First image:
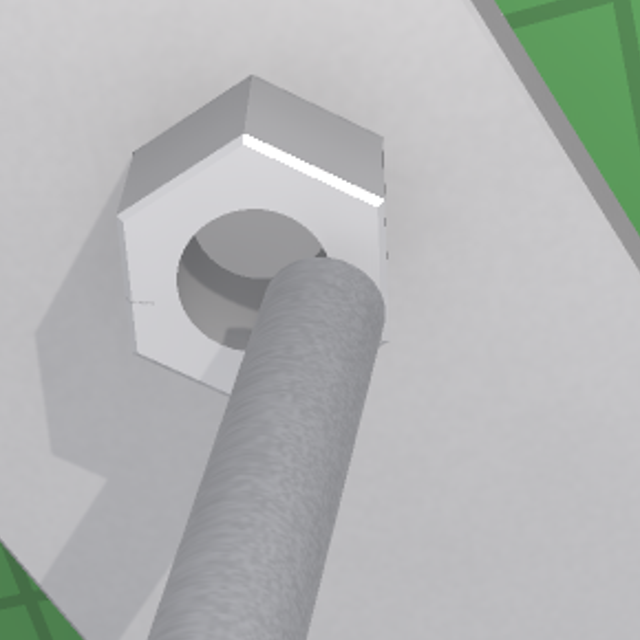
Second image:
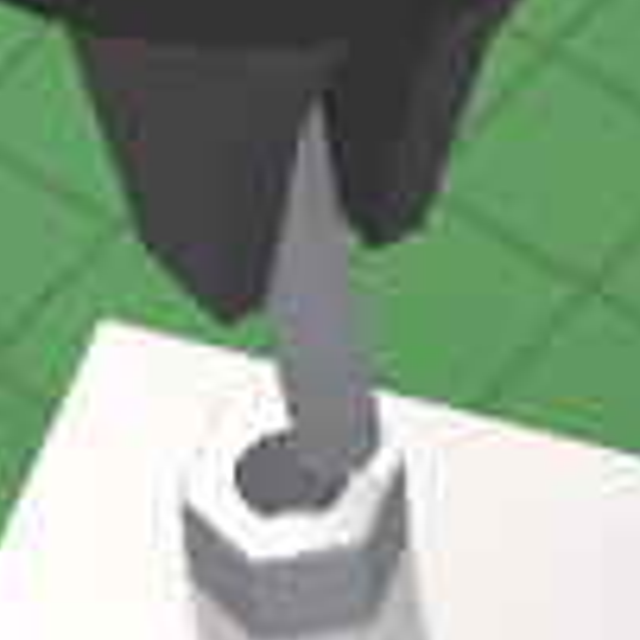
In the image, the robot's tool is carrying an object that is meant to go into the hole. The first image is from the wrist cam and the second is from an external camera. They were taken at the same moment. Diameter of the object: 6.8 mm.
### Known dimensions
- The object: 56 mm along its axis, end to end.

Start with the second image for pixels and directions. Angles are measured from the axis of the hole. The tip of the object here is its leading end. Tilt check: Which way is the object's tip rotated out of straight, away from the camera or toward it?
The tip is rotated 11.0° away from the camera.

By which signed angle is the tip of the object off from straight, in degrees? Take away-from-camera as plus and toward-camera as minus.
+11.0°

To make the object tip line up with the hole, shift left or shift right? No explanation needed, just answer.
Left

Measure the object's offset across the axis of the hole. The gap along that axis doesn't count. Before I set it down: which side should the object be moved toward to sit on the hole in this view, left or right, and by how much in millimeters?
Left, 3.7 millimeters

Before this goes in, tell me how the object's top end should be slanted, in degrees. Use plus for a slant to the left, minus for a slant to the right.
-2.8°

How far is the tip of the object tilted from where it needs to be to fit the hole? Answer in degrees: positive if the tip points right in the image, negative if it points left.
+2.8°

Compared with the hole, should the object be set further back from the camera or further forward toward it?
Further forward
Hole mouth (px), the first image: (254, 282)
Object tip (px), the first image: (324, 310)
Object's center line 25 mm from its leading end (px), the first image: (237, 607)
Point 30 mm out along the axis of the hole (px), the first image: (224, 570)
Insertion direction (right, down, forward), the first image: [0.09, -0.53, 0.84]
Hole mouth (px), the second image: (291, 475)
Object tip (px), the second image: (337, 436)
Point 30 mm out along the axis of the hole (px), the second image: (266, 227)
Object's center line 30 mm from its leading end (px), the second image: (300, 256)
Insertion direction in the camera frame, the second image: [-0.03, 0.58, 0.81]
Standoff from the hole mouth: 2.2 mm
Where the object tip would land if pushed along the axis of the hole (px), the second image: (338, 454)
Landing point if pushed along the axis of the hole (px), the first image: (324, 293)
